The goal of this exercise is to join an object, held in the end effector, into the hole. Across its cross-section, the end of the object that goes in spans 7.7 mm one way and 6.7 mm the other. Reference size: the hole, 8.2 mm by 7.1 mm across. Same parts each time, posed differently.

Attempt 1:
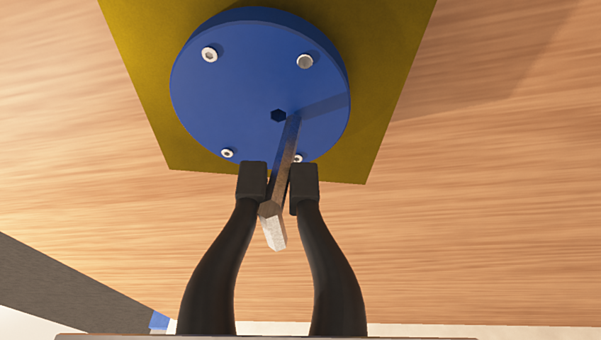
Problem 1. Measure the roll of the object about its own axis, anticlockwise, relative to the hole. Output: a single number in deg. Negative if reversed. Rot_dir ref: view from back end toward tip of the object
+9
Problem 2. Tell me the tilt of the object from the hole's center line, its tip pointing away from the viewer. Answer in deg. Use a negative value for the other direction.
+1
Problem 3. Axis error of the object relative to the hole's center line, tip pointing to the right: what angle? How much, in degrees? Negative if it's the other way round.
+6
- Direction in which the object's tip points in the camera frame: [0.17, -0.72, 0.67]

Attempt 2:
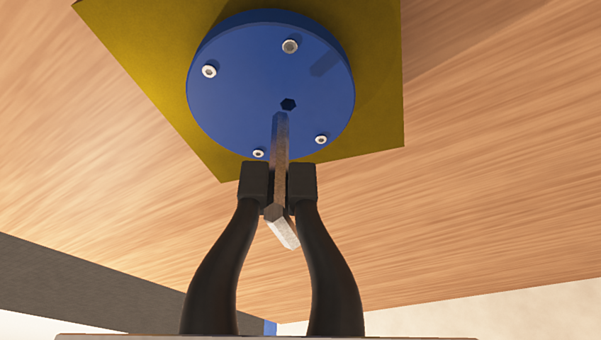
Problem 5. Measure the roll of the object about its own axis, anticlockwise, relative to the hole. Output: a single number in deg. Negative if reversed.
0
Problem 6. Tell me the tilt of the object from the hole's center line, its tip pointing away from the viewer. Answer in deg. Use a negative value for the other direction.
0
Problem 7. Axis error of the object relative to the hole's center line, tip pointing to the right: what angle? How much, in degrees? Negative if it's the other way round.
0
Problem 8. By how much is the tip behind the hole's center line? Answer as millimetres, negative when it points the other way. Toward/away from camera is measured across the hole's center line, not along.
-2.5
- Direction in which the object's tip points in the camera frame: [0.00, -0.76, 0.65]

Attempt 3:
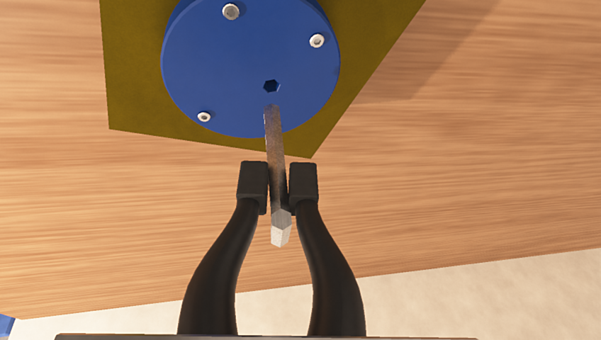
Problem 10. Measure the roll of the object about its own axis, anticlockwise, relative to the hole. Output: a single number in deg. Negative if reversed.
+20
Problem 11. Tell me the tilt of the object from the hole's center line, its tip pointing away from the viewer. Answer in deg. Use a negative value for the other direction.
-6
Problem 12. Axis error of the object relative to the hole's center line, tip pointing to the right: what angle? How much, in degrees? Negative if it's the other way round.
+3
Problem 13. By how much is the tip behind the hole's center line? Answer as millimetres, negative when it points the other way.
-2.9
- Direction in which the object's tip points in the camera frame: [-0.10, -0.86, 0.50]

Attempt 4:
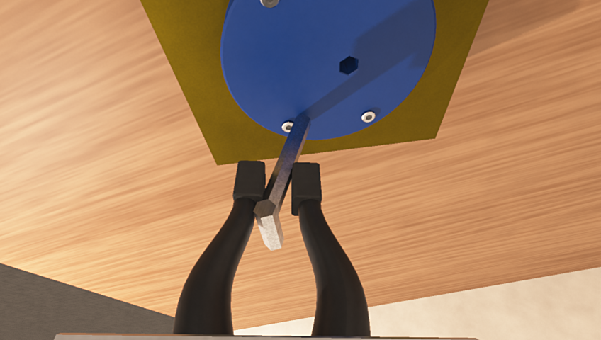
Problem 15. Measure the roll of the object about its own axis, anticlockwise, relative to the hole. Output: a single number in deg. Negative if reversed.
+1
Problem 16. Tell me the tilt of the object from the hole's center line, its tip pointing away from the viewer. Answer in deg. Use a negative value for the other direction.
+7
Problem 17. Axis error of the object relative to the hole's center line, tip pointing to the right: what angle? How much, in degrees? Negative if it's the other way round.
+19
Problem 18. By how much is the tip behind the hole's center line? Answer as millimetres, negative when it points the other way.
+19.7
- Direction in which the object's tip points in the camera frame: [0.27, -0.71, 0.65]
